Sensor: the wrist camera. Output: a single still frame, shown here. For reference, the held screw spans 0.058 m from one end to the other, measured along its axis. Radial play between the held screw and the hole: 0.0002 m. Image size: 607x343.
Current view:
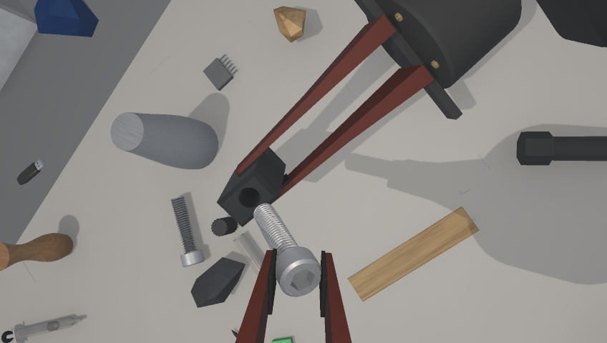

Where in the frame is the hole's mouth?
(249,197)

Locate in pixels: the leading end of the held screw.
(264,212)

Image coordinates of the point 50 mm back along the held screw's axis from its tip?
(296,268)

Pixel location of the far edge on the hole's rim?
(246,207)

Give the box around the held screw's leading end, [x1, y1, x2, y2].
[253, 203, 274, 222]

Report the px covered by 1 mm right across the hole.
1.8

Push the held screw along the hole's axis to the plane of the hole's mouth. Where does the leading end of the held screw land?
(266,201)

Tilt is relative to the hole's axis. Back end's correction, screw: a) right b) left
b

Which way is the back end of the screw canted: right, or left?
It's canted right.
